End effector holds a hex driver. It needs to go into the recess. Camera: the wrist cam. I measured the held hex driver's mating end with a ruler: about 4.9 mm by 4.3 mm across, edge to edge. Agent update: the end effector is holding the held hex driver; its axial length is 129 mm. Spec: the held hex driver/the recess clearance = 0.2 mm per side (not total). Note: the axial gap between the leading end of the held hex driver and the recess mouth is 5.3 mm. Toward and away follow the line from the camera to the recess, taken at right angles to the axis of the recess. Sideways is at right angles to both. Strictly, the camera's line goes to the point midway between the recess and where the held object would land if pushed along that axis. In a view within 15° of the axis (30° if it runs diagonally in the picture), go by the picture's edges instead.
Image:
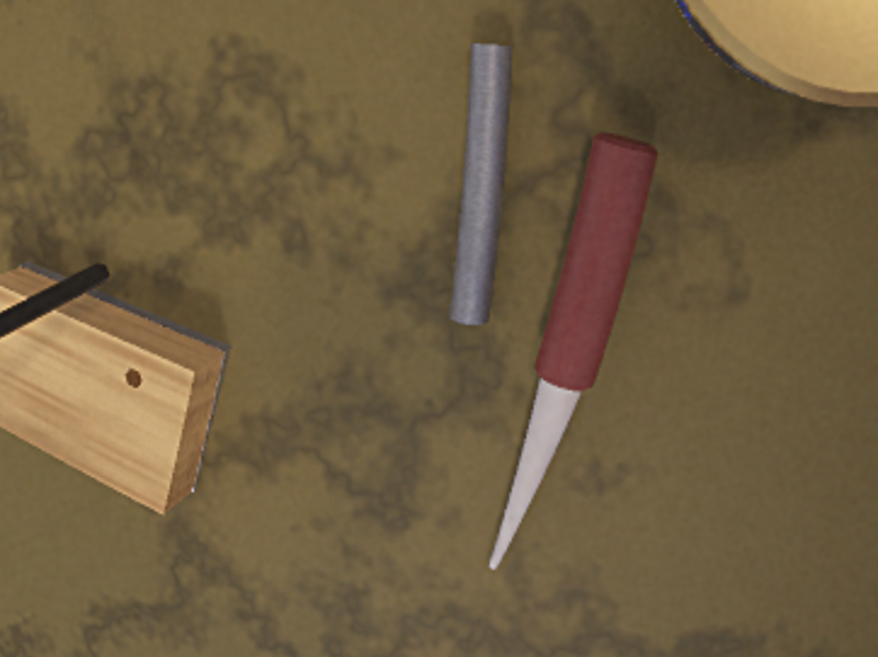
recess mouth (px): x=133, y=378
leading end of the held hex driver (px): x=102, y=272
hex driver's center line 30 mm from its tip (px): x=17, y=316
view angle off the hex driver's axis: 41 degrees
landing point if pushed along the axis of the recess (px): x=115, y=266
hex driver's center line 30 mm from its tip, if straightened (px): x=17, y=308

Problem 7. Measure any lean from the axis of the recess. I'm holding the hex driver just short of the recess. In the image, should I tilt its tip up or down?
Down

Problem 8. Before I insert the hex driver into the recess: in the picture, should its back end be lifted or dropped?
Lifted

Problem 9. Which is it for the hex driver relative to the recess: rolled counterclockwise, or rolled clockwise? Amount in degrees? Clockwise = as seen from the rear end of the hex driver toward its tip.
Hard to tell from this view: probably between 22 degrees clockwise and 14 degrees counterclockwise. A closer look or another angle would help.

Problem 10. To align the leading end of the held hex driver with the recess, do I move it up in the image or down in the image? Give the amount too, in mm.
down, 26 mm

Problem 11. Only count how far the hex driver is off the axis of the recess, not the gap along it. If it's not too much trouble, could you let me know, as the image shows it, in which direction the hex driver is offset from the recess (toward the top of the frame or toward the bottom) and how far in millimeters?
Toward the top of the frame, 26 mm
